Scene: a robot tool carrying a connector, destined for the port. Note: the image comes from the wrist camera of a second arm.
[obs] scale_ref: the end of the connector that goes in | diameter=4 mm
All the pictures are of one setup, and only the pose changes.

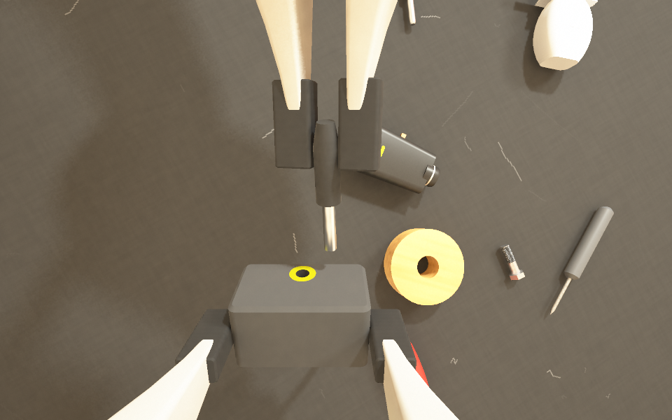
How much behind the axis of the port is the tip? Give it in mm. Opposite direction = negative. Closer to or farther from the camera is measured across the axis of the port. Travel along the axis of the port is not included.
+0.9
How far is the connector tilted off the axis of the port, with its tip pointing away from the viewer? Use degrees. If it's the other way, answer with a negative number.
+5
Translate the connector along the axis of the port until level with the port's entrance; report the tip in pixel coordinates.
(330, 271)
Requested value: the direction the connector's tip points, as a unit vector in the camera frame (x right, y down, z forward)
[0.03, 0.86, 0.50]

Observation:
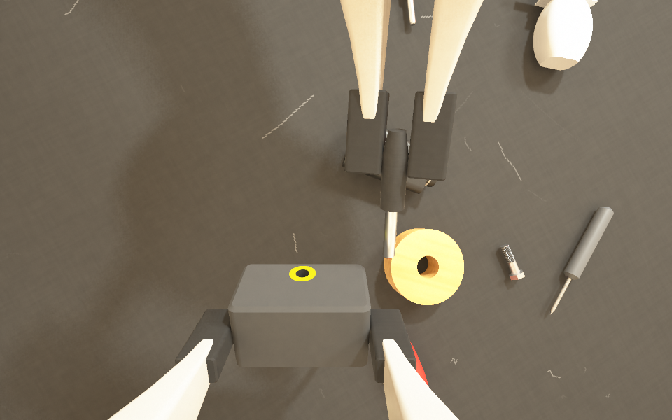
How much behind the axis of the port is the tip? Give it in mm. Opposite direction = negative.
+4.0
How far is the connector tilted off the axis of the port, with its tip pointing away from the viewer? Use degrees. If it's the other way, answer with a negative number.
0
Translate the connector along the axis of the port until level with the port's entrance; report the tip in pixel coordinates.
(387, 268)
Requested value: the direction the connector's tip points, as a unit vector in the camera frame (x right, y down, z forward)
[0.01, 0.91, 0.41]

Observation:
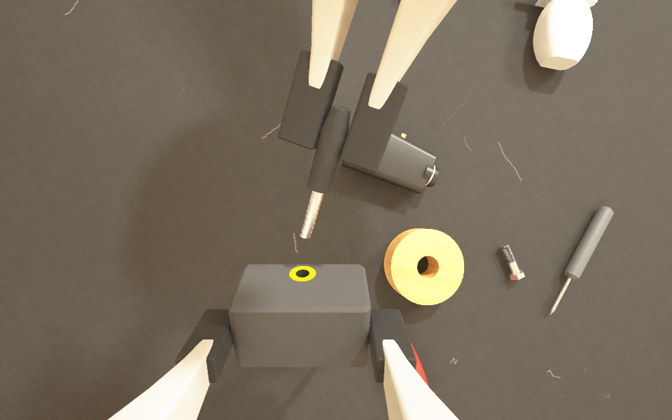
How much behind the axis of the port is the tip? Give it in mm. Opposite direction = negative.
+1.3
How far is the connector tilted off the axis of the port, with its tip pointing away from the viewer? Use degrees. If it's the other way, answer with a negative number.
+5
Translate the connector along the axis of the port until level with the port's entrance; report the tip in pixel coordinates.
(305, 271)
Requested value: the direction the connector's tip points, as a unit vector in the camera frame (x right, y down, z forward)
[-0.27, 0.85, 0.46]

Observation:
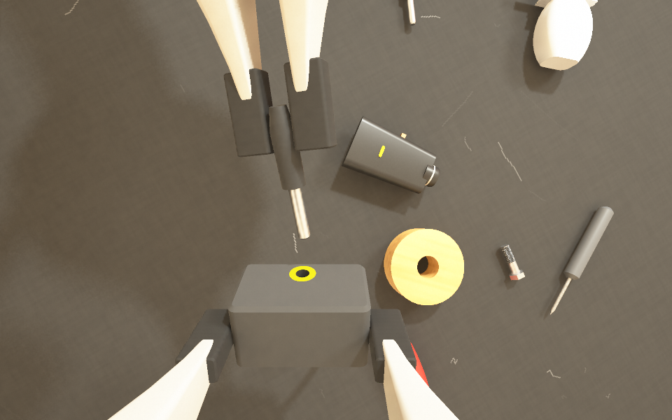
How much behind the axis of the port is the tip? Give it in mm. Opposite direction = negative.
+3.3
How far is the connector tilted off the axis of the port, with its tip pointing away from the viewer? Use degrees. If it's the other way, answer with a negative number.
-3
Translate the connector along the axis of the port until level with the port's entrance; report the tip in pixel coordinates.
(305, 267)
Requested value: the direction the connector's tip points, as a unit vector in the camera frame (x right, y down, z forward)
[0.15, 0.91, 0.38]

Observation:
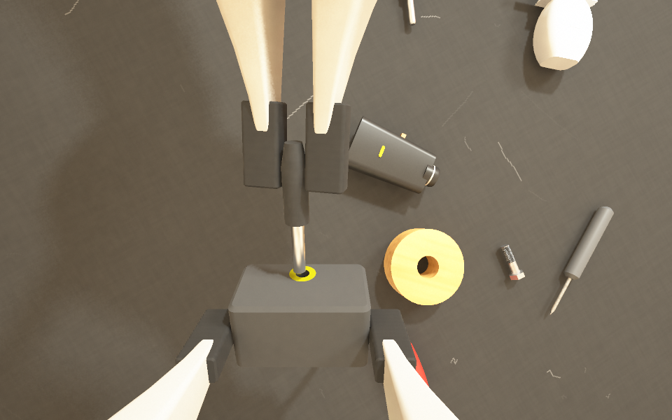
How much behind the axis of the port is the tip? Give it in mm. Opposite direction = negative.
-2.8
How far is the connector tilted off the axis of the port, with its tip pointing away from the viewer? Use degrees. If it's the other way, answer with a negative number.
-1
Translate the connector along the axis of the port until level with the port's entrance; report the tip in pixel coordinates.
(299, 278)
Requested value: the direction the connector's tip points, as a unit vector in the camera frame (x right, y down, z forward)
[0.00, 0.91, 0.41]

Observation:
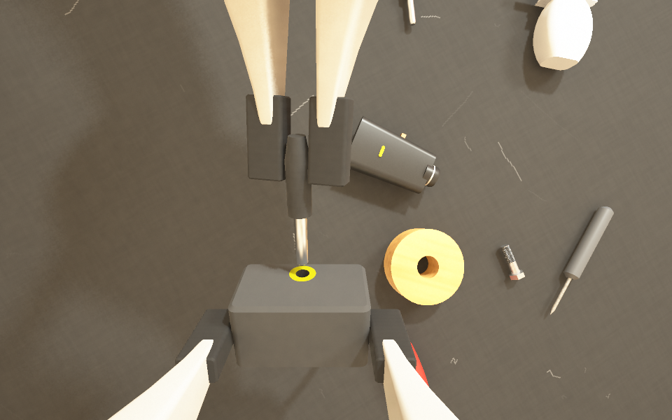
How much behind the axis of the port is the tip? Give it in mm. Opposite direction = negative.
0.0
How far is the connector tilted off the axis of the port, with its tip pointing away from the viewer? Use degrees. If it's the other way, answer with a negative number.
0
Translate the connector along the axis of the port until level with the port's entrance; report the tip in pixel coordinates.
(302, 273)
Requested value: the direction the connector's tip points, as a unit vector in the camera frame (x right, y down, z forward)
[0.00, 0.91, 0.42]

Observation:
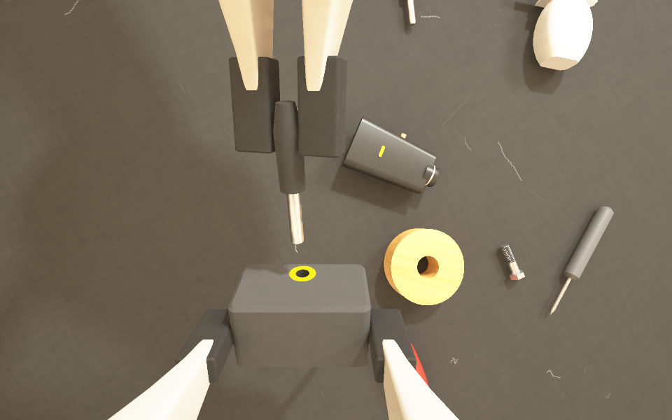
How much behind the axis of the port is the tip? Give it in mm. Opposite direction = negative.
-2.7
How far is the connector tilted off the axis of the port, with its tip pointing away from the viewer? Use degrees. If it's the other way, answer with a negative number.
+3
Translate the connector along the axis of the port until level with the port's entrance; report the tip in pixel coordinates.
(299, 278)
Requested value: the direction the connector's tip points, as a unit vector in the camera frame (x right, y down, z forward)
[0.03, 0.89, 0.46]

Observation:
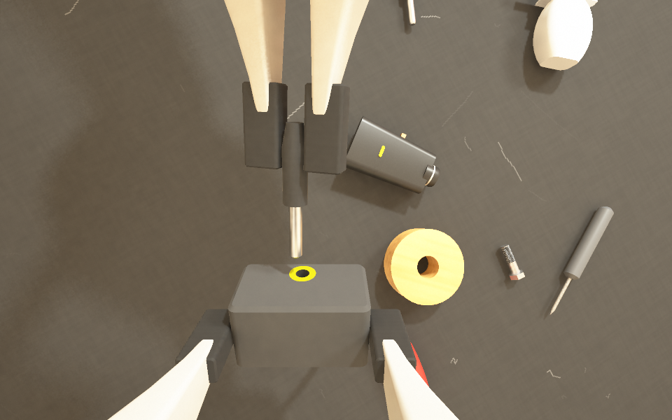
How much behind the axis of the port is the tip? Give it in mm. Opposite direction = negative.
-0.6
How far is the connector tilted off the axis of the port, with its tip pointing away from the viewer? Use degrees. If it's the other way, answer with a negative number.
-5
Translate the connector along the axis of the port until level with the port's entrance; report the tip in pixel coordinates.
(296, 274)
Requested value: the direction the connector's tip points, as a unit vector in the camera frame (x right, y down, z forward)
[-0.03, 0.94, 0.34]
